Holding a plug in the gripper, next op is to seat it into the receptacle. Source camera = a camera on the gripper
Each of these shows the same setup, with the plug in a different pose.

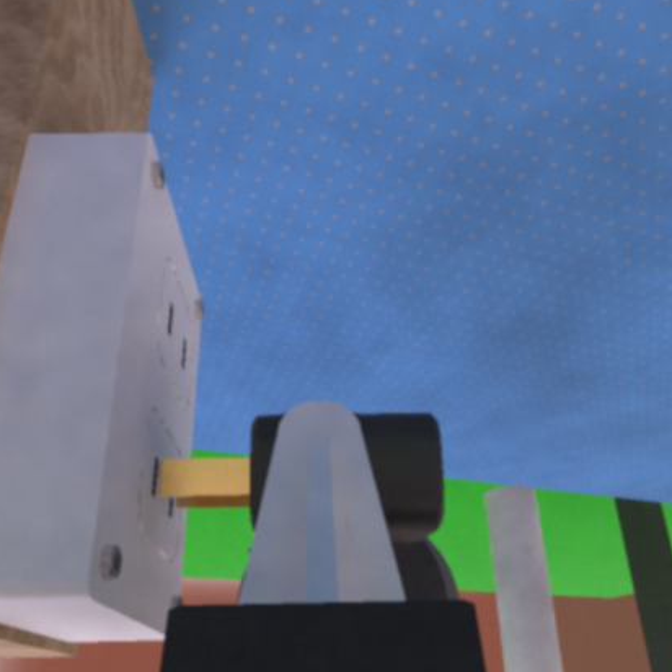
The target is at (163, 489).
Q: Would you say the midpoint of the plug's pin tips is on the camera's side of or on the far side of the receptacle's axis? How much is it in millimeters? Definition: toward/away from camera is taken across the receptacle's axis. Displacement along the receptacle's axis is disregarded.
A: 2.4 mm to the camera's side
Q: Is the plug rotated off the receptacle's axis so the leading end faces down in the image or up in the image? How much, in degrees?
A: 0°
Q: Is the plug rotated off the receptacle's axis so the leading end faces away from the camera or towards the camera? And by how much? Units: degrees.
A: 0°
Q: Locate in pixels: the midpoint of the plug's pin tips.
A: (169, 485)
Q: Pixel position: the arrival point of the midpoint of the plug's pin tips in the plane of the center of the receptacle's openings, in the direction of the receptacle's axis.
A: (160, 485)

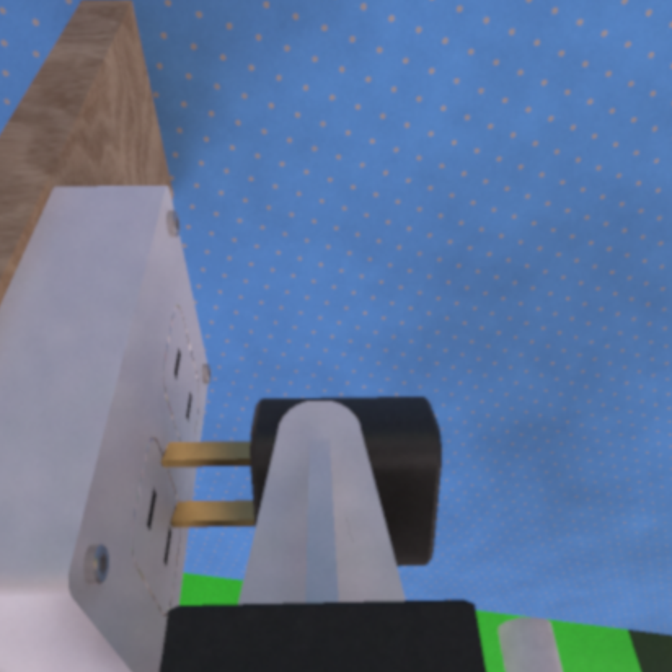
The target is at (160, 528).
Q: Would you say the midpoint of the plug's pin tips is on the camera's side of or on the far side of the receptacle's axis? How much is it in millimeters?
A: 5.2 mm to the far side
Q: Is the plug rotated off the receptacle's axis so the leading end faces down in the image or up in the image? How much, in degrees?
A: 0°
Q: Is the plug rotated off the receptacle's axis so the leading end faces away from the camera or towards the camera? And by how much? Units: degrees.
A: 0°
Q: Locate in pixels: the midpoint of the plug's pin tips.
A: (169, 485)
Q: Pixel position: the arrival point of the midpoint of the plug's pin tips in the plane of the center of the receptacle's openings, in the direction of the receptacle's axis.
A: (168, 485)

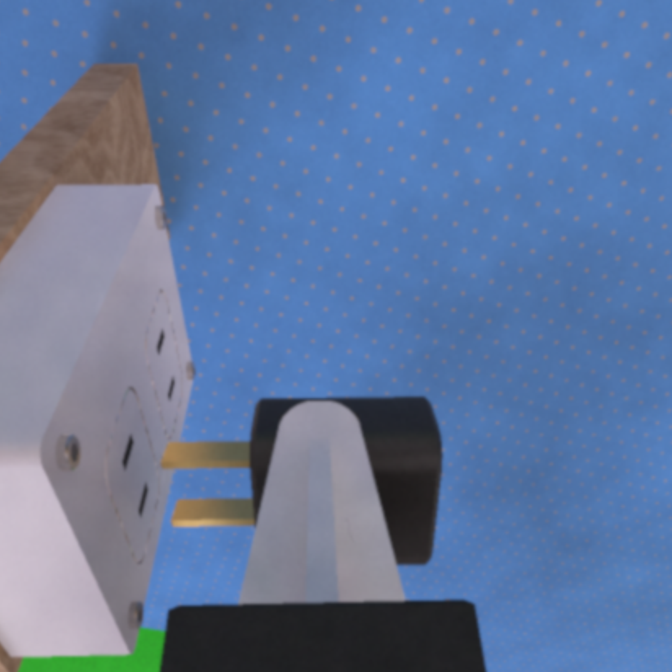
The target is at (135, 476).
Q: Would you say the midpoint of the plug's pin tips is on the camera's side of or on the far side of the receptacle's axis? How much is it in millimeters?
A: 0.4 mm to the camera's side
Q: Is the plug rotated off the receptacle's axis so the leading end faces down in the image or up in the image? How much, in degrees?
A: 0°
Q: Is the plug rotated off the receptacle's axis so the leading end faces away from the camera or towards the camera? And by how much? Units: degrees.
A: 0°
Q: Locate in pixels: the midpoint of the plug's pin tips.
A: (169, 484)
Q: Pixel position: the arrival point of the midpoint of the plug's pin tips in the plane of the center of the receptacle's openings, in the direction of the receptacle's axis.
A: (135, 485)

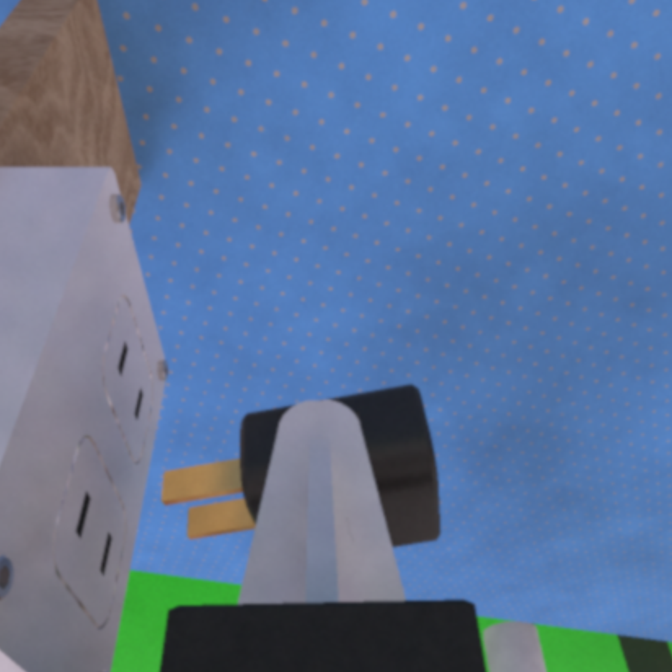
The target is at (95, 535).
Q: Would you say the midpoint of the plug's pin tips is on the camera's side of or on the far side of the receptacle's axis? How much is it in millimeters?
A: 15.2 mm to the far side
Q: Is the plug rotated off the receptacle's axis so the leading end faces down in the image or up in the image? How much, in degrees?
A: 9° down
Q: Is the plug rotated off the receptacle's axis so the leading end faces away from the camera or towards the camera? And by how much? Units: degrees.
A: 7° away
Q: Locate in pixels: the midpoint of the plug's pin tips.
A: (175, 506)
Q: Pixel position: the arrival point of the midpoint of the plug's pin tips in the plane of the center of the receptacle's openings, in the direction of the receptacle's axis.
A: (125, 507)
